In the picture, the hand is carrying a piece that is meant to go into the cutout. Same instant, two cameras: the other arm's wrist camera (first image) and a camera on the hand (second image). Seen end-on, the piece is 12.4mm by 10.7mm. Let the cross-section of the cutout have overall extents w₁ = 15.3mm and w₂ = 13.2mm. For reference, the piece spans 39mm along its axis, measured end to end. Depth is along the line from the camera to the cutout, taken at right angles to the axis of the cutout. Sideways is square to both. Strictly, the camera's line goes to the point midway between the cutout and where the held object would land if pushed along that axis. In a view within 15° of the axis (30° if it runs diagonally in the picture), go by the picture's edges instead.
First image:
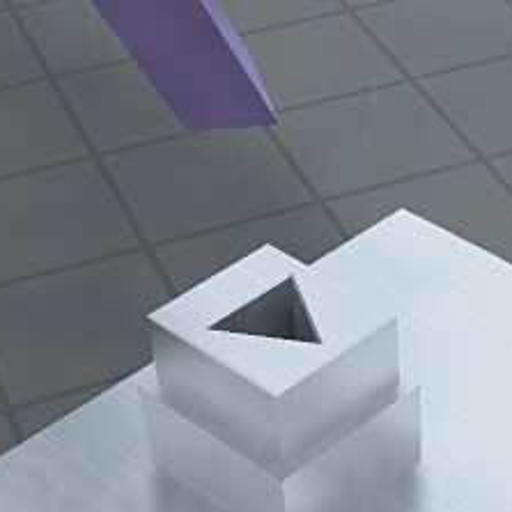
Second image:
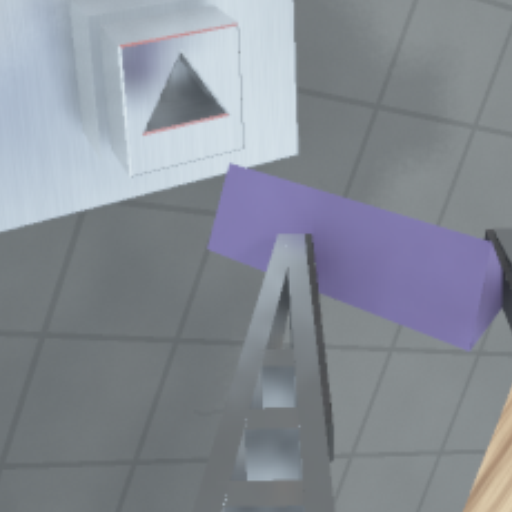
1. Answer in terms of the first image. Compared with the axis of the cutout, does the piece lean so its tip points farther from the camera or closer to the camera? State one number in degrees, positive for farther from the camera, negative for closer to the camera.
+20
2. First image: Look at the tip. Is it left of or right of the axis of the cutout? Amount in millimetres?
1.3 mm left
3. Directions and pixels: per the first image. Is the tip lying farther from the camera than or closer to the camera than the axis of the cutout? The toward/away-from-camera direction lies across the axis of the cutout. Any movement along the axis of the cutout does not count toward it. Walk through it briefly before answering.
The first image: tip at x=238, y=102, cutout at x=271, y=313
The second image: tip at x=232, y=207, cutout at x=185, y=100
Let g be the gap along the axis, d the offset away from the first image's camera, and s the offset to the right in the first image
s ≈ -1.3 mm
In the first image it looks 25.2 mm out along the axis: 0.8 g + 0.6 d = 25.2
In the second image it looks -5.7 mm across the axis (right is positive): -0.97 d - 0.25 s = -5.7
Solving: g = 26.8 mm, d = 6.2 mm
Answer: Farther
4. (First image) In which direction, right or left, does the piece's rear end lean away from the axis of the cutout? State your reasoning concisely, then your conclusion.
Tip at x=238, y=102
10 mm back along its center line: x=202, y=49
If it were straight, that would be at x=229, y=24
The difference has a component of 29.1 px left
At about 8.78 px/mm, that's 29.1 / 8.78 = 3.3 mm
Its rear end leans asin(3.3 / 10) = 19° that way, so its tip points right
Answer: Left
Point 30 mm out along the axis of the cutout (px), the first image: x=249, y=104
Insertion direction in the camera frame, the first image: [0.02, 0.70, 0.71]
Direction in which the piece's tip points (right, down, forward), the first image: [0.30, 0.35, 0.89]
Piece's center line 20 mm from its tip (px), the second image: x=350, y=247
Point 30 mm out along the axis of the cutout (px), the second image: x=259, y=177
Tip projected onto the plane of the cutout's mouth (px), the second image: x=171, y=134
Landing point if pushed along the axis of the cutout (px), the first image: x=258, y=286
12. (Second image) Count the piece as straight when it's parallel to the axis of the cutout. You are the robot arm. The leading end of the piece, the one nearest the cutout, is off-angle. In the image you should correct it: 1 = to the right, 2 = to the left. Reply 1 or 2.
1
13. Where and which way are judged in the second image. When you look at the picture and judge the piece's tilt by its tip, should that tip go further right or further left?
The tip should go further right.
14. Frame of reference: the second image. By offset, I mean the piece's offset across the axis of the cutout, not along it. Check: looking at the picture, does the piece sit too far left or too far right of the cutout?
Too far left
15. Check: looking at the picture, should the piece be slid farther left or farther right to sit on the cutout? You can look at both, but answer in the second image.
Farther right
